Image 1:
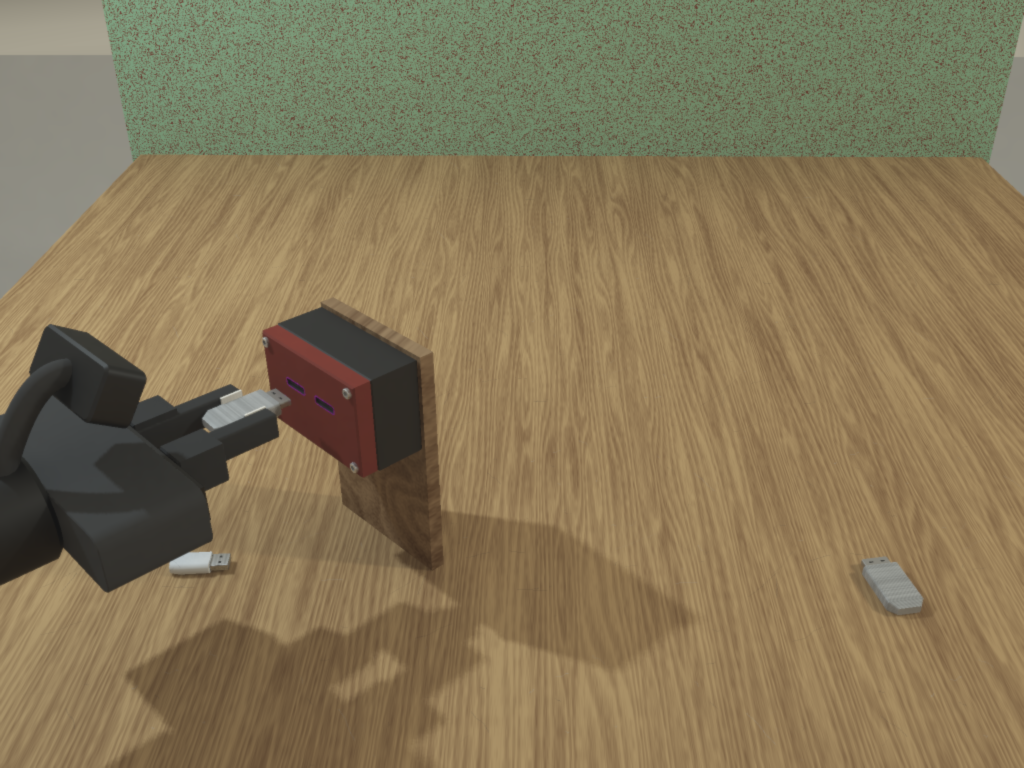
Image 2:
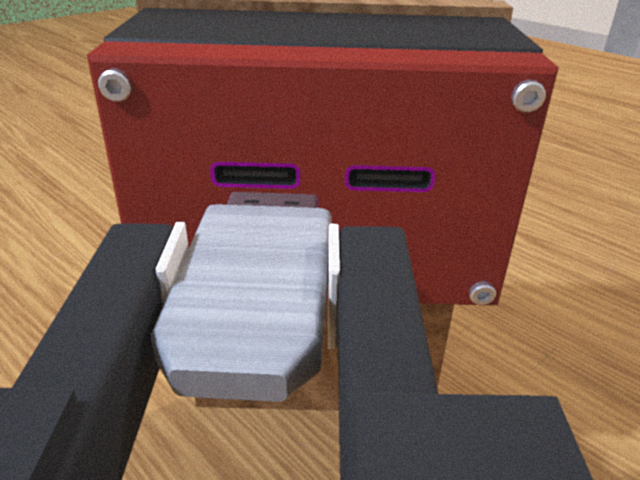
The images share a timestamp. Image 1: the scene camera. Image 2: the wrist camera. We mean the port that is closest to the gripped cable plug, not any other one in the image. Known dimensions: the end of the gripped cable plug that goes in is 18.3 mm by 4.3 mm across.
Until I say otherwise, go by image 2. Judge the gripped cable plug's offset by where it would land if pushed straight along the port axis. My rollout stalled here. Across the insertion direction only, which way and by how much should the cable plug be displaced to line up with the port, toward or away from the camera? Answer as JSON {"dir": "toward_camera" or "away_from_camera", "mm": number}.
{"dir": "away_from_camera", "mm": 1.3}
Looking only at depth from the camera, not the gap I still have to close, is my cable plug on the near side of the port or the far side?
It's on the near side.
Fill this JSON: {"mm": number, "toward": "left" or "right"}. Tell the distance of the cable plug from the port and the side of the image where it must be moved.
{"mm": 5.2, "toward": "left"}
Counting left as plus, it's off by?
-5.2 mm
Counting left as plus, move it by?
5.2 mm
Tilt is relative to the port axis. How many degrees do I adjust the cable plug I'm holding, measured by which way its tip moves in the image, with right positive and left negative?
-2°
